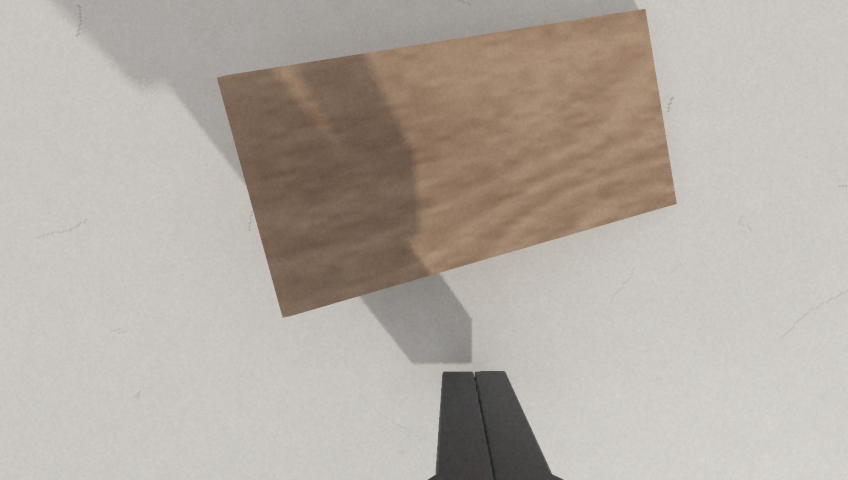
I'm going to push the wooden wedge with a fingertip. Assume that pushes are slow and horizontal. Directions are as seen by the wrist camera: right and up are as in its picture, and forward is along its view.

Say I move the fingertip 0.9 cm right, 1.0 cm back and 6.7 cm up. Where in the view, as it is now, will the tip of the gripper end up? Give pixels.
(513, 139)

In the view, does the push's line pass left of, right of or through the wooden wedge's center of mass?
Right of it

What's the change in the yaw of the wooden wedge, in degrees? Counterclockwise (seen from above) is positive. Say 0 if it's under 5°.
36

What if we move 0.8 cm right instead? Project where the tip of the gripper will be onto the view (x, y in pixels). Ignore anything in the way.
(502, 395)
